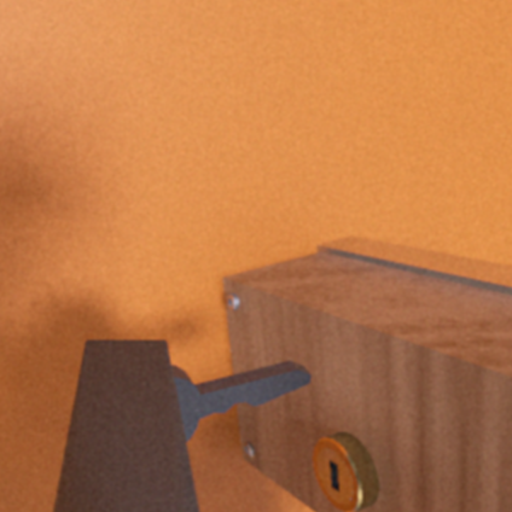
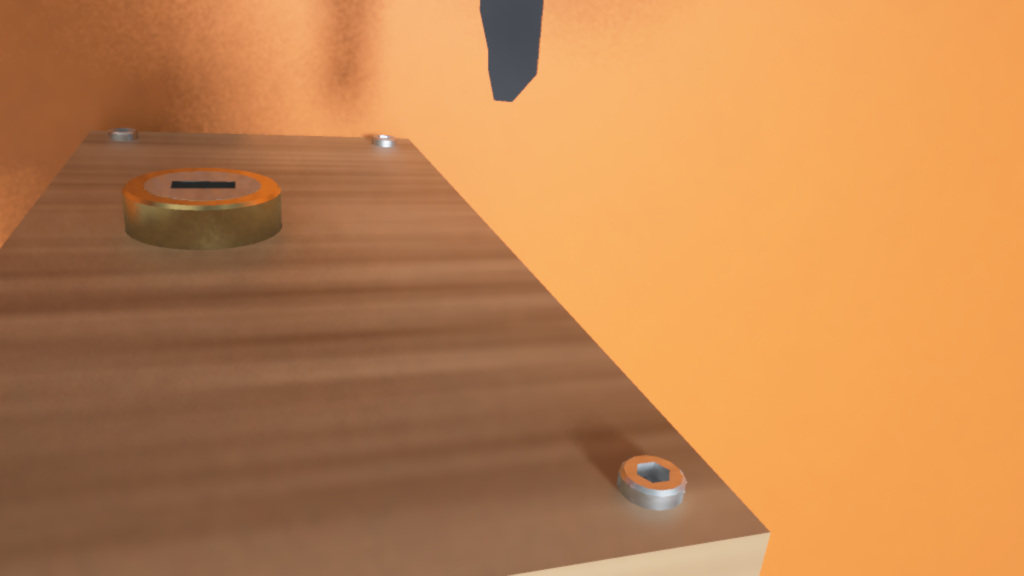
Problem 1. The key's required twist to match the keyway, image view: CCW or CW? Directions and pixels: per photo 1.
CCW

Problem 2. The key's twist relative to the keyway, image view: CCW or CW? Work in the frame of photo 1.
CW

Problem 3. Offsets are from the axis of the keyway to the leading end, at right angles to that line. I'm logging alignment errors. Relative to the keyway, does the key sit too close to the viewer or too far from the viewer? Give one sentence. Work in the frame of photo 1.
It sits too close to the viewer.

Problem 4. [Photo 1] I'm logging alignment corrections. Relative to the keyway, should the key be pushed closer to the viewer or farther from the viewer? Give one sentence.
It should be pushed farther from the viewer.

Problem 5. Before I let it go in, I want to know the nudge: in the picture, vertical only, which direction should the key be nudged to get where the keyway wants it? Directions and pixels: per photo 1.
Down

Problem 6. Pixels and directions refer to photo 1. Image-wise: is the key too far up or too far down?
Too far up

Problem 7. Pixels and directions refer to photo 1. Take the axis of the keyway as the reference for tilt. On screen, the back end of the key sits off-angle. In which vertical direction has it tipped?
Up

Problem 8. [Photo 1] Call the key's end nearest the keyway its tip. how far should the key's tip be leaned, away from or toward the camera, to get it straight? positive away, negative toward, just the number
+3°

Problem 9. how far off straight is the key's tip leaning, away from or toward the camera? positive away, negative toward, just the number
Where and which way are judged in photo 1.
-3°
